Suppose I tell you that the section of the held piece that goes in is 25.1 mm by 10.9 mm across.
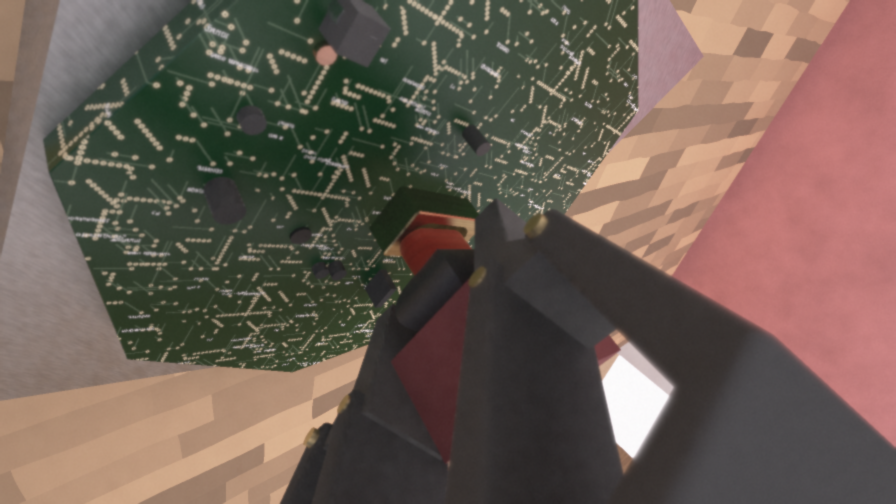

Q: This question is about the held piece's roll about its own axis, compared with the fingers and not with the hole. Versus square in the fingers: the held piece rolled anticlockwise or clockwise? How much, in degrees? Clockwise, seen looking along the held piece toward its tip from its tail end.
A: anticlockwise, 5°
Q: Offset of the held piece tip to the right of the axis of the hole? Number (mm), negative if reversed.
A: -2.4
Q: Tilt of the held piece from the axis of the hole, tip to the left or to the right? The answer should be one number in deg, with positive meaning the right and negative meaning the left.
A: -1
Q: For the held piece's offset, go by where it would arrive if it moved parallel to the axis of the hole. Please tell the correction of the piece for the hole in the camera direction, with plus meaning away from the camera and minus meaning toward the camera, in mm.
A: +2.6 mm
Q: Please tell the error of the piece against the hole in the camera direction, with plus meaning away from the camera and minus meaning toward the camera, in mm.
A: -2.6 mm
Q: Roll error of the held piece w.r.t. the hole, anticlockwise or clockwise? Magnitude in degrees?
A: 0°
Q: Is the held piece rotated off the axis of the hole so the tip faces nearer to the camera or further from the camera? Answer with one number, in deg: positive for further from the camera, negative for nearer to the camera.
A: -1
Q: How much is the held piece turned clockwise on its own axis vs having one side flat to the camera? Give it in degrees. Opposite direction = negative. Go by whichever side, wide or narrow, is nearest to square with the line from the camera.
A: -32
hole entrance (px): (437, 237)
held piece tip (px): (430, 240)
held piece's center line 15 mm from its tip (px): (456, 279)
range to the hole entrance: 14.4 cm
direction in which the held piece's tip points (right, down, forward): [-0.51, -0.75, 0.43]
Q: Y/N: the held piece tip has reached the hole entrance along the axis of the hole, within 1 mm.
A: yes
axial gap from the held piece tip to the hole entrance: 0.9 mm
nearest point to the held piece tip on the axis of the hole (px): (439, 240)
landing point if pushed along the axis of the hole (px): (428, 238)
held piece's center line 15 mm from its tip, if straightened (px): (455, 279)
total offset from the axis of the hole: 3.5 mm
